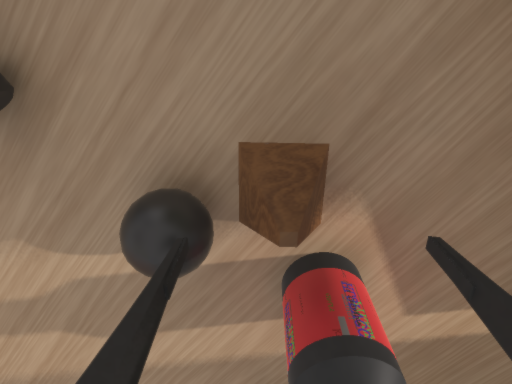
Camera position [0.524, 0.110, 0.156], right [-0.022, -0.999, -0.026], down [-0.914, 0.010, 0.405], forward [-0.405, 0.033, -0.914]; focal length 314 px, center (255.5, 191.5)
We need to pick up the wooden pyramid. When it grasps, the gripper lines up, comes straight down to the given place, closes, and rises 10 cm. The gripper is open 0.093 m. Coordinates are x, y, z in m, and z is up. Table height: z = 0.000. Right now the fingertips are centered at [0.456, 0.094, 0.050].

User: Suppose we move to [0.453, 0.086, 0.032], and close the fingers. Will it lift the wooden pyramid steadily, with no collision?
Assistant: Yes

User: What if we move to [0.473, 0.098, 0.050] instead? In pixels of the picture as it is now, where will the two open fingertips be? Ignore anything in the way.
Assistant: [172, 202] and [424, 200]

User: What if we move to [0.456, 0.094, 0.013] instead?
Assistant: [205, 201] and [390, 200]
